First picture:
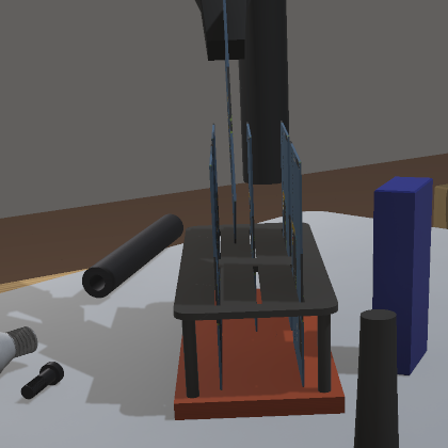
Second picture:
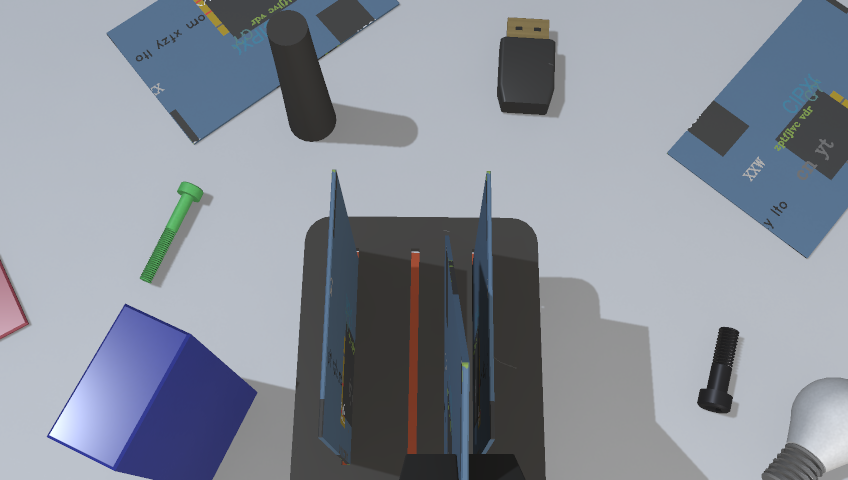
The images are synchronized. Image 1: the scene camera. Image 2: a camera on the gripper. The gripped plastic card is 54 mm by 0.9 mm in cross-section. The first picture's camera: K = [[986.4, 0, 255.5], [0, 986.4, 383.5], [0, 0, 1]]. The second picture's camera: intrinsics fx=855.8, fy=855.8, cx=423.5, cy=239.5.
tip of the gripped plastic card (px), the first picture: (235, 224)
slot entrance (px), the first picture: (257, 283)
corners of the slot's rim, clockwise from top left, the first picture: (252, 266), (257, 266), (262, 303), (256, 303)
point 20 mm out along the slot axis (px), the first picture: (255, 234)
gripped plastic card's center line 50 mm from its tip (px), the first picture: (228, 104)
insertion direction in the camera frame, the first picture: [0.03, 0.93, 0.37]
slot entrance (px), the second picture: (413, 352)
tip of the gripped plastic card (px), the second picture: (446, 354)
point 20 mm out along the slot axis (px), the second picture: (412, 334)
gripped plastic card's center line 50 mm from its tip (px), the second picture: (454, 448)
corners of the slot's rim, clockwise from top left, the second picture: (411, 249), (419, 249), (416, 464), (407, 464)
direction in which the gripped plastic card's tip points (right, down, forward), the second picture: [0.00, -0.18, 0.98]
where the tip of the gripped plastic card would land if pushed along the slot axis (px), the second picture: (444, 373)
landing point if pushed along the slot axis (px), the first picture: (237, 281)
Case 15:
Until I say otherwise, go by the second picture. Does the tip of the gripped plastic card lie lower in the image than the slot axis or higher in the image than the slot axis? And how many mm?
lower, 5.3 mm
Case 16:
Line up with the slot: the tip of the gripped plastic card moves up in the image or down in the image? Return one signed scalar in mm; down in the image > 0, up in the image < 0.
-5.3
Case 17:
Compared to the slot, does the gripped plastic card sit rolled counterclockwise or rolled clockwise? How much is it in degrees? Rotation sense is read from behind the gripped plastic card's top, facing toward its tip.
counterclockwise, 1°
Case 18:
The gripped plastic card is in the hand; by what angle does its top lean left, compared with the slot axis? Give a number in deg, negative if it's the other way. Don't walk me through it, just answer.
0
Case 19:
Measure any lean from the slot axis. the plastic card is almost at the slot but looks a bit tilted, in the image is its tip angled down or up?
its tip is angled up.
